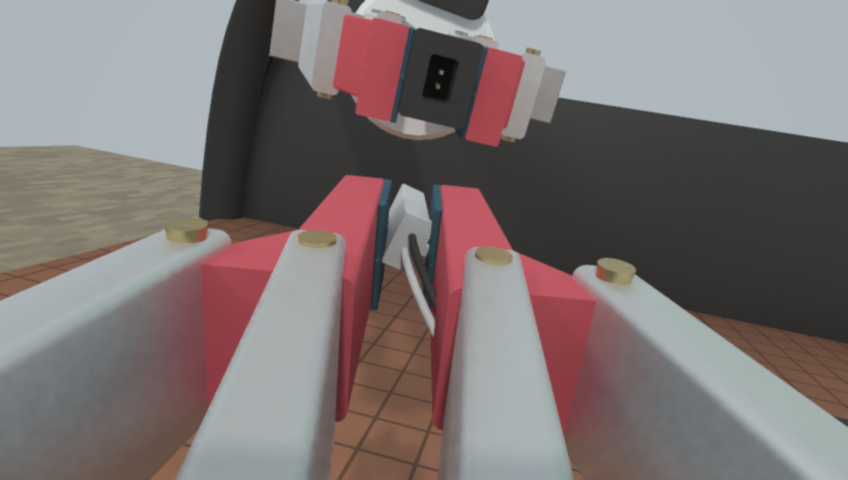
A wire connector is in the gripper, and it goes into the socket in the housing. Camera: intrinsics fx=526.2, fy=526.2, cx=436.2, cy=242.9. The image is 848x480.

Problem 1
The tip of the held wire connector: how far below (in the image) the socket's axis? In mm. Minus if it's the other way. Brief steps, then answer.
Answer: Tip at (405, 205), socket at (440, 80)
Gap along the axis ≈ 0.4 mm
Pushed straight in, it lands at (405, 205)
Its miss has a component of 124.5 px down in the image
Scale that way ≈ 4.57 px/mm
Offset = 124.5 / 4.57 = 27.2 mm
So: +27.2
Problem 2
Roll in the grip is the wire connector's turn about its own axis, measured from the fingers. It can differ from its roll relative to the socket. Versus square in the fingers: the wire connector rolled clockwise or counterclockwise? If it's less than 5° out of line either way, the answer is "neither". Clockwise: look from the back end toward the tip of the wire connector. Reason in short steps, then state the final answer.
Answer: Across its tip, its midline runs from (394, 200) to (415, 210)
Square in the fingers, that would run from (392, 204) to (417, 206)
So it's rolled about 21° clockwise
So: clockwise
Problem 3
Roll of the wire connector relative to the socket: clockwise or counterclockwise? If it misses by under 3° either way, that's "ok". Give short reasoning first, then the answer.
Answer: Across its tip, its midline runs from (394, 200) to (415, 210)
Matched to the socket, that would run from (393, 203) to (416, 208)
So it's rolled about 14° clockwise
So: clockwise
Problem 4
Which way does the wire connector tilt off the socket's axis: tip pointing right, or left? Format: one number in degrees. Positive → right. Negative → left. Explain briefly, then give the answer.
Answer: Tip at (405, 205)
20 mm back along its center line: (407, 234)
If it were straight, that would be at (402, 235)
The difference has a component of 4.9 px right
At about 5.23 px/mm, that's 4.9 / 5.23 = 0.9 mm
Its back end leans asin(0.9 / 20) = 3° that way, so its tip points left
So: -3
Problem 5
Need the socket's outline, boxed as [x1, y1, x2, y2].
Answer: [420, 53, 459, 106]
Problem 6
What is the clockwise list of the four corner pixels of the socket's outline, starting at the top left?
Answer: (431, 53), (459, 60), (448, 106), (420, 99)
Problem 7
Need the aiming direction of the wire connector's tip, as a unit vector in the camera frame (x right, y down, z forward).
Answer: [-0.08, -0.34, 0.94]
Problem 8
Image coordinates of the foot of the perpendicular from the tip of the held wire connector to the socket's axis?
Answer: (440, 80)
